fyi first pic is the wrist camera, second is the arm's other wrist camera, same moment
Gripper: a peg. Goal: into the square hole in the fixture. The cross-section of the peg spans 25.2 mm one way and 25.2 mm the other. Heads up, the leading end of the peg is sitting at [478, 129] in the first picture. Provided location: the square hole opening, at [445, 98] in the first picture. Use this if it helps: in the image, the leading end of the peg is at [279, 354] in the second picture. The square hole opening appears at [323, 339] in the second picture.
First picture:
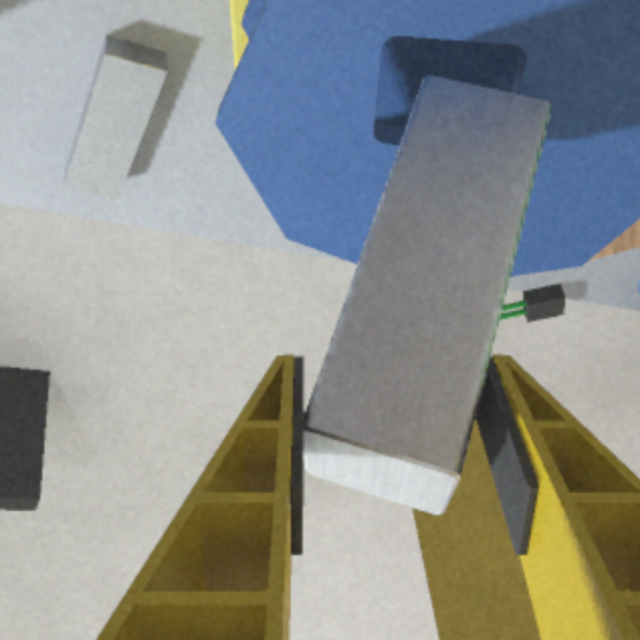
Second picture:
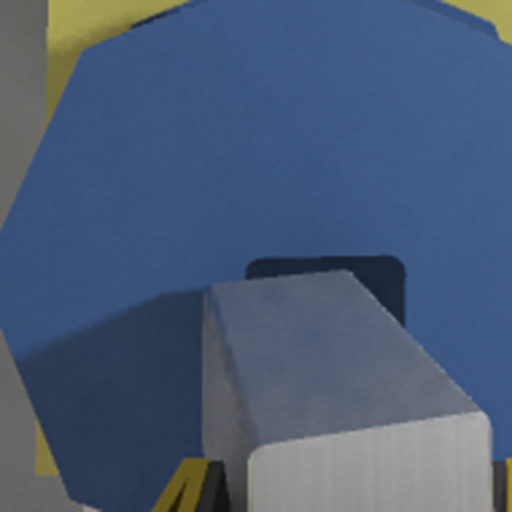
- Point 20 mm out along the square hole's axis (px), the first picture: [444, 165]
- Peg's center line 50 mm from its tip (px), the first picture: [415, 341]
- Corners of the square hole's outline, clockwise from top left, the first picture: [382, 34], [530, 46], [500, 154], [371, 143]
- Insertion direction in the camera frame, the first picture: [0.11, -0.80, 0.59]
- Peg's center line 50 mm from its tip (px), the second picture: [332, 468]
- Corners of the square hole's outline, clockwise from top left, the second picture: [242, 258], [406, 254], [403, 418], [238, 425]
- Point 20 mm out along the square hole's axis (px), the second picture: [317, 393]
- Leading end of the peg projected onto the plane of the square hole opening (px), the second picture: [283, 335]
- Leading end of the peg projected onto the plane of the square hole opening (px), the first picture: [478, 104]
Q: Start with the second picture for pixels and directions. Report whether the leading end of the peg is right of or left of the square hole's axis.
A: Left
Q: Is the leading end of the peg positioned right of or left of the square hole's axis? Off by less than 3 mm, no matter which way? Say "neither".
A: Left
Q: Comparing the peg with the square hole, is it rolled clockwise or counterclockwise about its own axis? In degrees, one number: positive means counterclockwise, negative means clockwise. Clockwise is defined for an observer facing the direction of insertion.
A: 1
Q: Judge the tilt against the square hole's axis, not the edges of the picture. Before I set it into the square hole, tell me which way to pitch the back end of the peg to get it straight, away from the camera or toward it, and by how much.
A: Away from the camera by 10°
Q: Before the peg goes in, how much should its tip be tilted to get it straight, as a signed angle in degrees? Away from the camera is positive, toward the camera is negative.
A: -10°
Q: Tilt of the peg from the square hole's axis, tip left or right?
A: Left
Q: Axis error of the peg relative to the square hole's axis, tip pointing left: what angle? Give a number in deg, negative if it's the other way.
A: 11
